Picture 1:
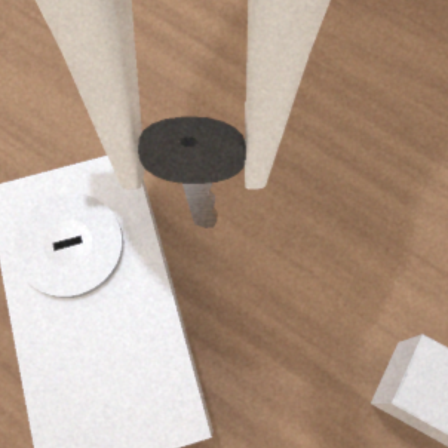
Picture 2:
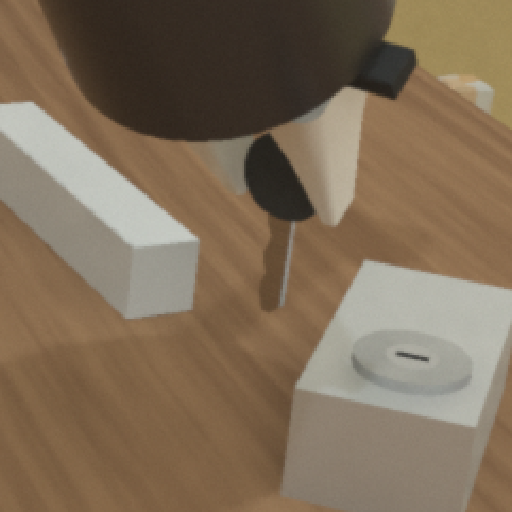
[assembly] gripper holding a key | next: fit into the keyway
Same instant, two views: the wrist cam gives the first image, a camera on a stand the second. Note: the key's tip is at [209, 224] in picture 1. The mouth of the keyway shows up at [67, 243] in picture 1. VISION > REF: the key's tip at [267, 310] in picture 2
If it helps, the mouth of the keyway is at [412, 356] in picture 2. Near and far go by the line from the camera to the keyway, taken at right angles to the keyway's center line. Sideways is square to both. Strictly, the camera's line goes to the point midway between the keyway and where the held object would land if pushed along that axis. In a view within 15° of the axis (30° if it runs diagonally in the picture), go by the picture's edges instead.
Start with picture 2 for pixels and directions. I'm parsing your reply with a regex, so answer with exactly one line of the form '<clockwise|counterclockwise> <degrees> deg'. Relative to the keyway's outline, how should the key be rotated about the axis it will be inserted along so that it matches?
counterclockwise 17 deg

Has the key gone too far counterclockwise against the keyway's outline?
No

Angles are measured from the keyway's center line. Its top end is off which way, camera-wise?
Toward the camera.

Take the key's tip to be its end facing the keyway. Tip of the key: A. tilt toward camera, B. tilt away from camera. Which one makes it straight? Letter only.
A

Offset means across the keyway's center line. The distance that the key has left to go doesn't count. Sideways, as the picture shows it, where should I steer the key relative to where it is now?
Further right

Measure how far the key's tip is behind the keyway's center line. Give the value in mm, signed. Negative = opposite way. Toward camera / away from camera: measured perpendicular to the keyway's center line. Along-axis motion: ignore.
13

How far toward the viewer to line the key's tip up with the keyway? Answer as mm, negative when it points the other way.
13
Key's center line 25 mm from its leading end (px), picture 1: [200, 185]
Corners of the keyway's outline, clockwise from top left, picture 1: [52, 242], [81, 234], [83, 243], [53, 251]
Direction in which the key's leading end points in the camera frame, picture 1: [0.06, 0.37, 0.93]
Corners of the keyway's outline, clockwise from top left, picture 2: [397, 350], [430, 358], [428, 362], [395, 355]
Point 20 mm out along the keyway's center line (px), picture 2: [423, 286]
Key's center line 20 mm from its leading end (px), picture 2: [276, 244]
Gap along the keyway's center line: 1 mm
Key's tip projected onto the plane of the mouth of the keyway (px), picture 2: [266, 314]
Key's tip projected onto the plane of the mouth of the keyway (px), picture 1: [209, 226]

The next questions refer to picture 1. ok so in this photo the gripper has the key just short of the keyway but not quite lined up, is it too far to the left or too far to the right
too far to the right
